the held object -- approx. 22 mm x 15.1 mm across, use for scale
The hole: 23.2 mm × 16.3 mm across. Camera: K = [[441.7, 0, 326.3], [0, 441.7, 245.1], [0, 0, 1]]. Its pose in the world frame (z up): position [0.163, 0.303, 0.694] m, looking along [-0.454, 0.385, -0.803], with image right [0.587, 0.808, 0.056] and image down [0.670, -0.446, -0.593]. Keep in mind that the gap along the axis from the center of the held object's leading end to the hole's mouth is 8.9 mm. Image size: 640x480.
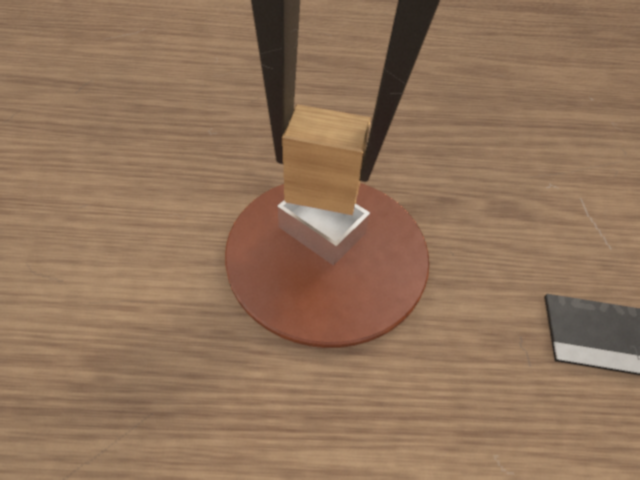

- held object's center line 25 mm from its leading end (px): (327, 131)

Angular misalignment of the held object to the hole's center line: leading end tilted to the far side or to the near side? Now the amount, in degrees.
0°

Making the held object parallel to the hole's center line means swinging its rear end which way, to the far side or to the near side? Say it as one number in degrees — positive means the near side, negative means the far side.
0

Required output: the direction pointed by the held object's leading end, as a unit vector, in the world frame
[0.00, 0.00, -1.00]
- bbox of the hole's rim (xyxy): [282, 180, 364, 241]
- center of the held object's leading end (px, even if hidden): (323, 193)
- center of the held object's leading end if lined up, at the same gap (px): (325, 191)

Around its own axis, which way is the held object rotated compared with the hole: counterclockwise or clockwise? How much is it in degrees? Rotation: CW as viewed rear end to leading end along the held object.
counterclockwise, 27°

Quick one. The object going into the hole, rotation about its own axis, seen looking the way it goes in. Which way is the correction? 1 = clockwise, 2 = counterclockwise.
1

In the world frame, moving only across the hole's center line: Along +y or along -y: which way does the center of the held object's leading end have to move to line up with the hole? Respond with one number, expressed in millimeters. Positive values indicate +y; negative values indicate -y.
0.9
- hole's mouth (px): (323, 209)
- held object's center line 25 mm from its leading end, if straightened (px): (327, 131)
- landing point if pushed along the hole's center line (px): (321, 211)

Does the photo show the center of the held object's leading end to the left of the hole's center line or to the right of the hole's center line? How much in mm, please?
left, 0.6 mm
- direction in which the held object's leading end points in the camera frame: [-0.06, 0.59, 0.80]

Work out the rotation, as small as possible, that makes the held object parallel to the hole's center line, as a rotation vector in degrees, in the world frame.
[0, 0, 0]
